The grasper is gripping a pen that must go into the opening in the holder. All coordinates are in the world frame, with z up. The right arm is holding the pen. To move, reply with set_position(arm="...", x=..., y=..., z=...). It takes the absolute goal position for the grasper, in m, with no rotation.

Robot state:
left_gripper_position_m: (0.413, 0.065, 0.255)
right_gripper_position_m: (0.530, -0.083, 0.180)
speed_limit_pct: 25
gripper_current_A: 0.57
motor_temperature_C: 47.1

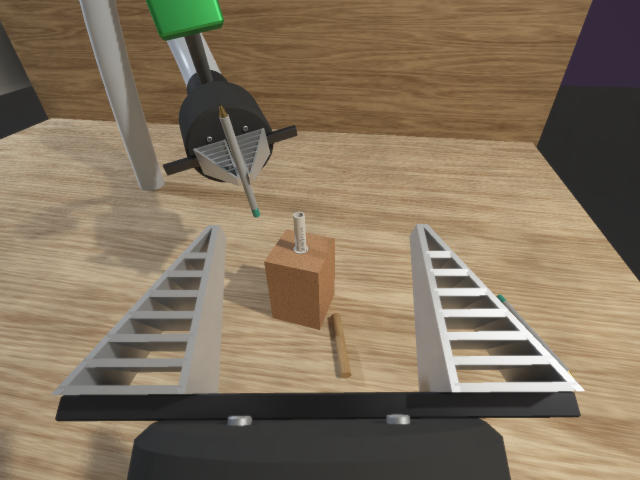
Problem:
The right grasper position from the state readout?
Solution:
(0.530, -0.083, 0.180)

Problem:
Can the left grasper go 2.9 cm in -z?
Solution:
set_position(arm="left", x=0.413, y=0.065, z=0.226)
